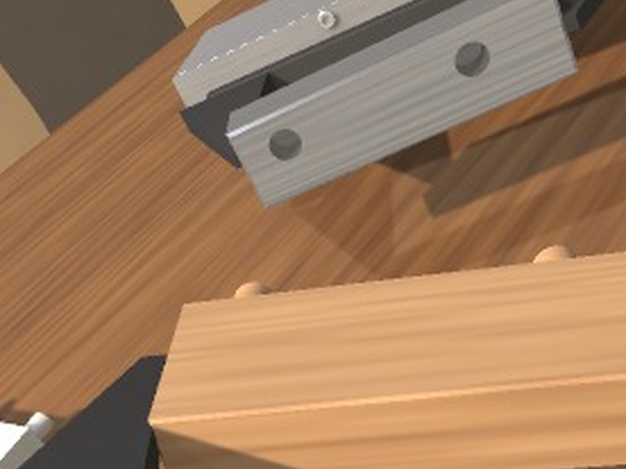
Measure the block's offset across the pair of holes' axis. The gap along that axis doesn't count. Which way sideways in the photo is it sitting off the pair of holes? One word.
left

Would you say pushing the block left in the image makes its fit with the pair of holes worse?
Yes

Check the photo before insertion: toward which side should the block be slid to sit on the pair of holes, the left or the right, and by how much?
The right, 3.8 mm

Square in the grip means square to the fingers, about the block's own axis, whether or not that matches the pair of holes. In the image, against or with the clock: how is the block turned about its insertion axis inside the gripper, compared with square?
against the clock

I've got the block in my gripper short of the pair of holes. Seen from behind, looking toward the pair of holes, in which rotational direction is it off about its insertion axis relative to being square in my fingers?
Counter-clockwise

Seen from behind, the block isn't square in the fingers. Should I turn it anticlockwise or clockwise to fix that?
clockwise

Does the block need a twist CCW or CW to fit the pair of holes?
It needs a 15.6° twist CCW.

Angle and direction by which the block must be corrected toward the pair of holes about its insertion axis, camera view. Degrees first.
15.6° counterclockwise

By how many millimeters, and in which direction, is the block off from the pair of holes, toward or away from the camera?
4.0 mm away from the camera

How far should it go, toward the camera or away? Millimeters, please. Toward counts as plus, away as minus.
+4.0 mm

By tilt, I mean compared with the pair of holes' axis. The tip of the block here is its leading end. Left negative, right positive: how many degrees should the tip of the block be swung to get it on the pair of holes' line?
-3.6°
